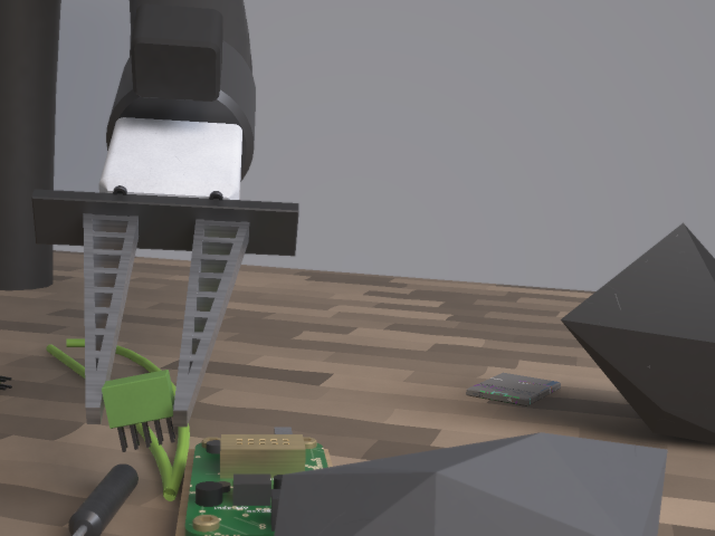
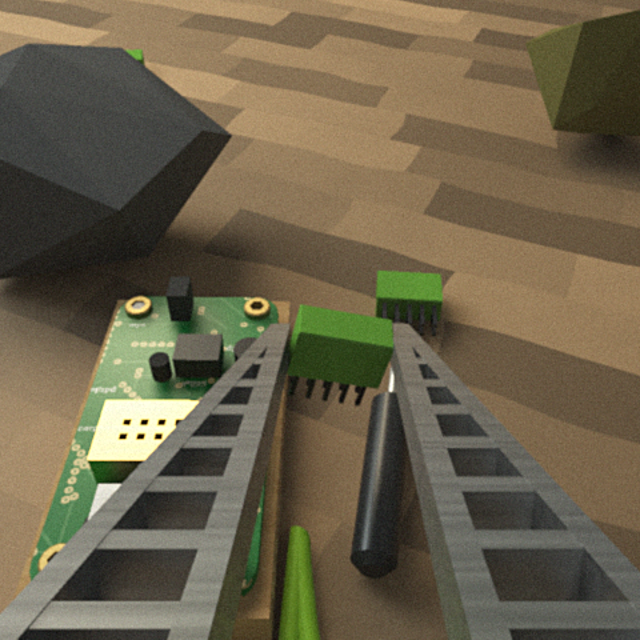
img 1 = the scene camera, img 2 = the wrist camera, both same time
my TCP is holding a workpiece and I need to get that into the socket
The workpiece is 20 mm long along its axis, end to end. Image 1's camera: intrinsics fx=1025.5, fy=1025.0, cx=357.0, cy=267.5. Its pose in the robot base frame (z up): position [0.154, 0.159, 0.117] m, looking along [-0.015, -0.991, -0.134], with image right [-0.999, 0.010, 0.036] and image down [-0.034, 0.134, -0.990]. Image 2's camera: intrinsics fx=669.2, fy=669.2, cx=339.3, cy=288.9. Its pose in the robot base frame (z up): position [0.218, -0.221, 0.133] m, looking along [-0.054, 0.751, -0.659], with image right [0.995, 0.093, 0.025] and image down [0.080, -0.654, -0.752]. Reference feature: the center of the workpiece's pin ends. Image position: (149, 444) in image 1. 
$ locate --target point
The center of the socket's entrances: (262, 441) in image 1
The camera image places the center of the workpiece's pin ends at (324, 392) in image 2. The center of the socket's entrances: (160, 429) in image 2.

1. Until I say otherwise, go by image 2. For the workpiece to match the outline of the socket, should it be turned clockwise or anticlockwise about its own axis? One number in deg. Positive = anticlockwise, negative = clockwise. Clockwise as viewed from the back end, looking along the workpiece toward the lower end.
1
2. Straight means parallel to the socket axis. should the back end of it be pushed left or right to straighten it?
left
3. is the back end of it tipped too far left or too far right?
right
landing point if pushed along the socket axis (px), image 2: (324, 397)
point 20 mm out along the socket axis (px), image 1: (264, 377)
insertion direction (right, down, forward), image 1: [-0.04, 0.99, 0.13]
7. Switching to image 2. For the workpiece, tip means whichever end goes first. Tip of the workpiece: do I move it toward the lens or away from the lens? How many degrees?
Toward the lens, 2°
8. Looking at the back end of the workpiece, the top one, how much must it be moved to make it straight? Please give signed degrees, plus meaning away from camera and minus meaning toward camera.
+2°
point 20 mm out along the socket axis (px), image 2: (143, 361)
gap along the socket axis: 1.7 mm
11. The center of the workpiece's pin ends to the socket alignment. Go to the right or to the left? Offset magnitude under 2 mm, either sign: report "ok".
left
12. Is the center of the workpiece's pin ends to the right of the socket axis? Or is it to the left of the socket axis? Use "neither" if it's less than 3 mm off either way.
right
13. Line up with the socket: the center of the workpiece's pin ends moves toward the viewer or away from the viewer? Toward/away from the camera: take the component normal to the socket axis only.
toward
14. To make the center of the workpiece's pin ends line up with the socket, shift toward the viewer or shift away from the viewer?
toward
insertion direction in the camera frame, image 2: [-0.03, 0.75, 0.66]
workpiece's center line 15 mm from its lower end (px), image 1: (138, 395)
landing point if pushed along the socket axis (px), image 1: (149, 450)
